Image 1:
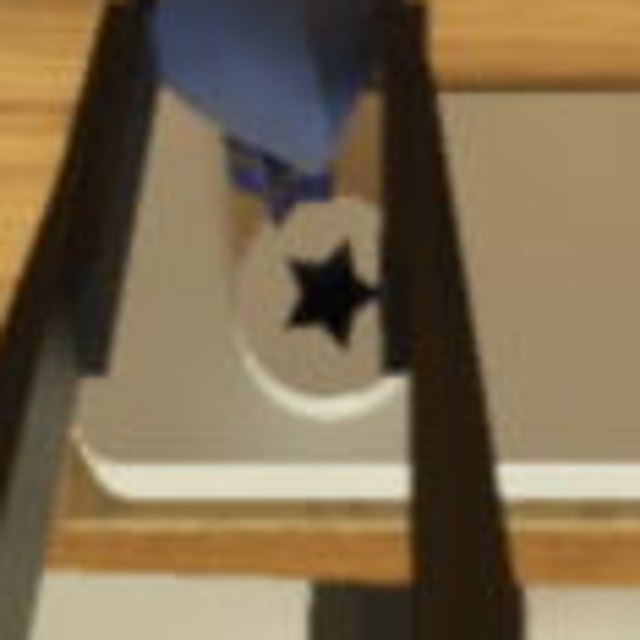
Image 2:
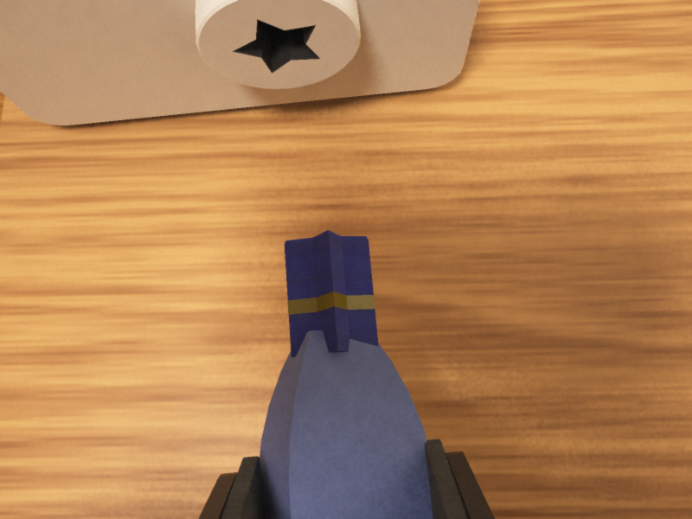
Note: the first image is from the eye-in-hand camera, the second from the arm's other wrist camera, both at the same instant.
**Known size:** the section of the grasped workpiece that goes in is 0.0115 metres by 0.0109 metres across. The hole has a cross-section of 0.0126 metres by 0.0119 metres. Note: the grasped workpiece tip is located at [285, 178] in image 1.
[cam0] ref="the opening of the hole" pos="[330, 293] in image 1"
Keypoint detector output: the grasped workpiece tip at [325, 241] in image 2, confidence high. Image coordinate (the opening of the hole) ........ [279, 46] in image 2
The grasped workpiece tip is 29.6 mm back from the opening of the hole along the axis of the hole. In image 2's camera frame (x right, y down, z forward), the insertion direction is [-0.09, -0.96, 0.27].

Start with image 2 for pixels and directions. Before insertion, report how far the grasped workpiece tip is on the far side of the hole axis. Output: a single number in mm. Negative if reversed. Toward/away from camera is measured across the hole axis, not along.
2.7

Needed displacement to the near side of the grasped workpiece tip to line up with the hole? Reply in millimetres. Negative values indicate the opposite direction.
2.7

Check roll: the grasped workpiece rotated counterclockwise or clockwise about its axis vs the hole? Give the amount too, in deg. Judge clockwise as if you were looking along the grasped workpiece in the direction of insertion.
Clockwise, 25.4°

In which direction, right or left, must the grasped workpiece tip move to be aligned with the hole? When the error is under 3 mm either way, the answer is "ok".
Left

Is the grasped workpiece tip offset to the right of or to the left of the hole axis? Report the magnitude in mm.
Right, 4.3 mm

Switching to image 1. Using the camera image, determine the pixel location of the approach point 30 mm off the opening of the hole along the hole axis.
[322, 205]

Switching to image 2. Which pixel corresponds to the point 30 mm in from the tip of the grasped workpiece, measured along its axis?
[343, 467]

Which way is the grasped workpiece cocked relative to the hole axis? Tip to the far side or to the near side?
Near side

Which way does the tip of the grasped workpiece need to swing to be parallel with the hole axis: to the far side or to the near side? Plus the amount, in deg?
Far side, 2.0°

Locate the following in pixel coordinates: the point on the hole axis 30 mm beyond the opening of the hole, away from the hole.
[293, 240]

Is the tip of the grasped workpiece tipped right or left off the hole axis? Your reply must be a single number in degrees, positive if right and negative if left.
0.4

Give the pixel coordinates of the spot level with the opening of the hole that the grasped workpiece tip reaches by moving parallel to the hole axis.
[309, 55]

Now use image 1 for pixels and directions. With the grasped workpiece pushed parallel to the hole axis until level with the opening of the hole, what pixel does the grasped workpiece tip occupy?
[297, 266]
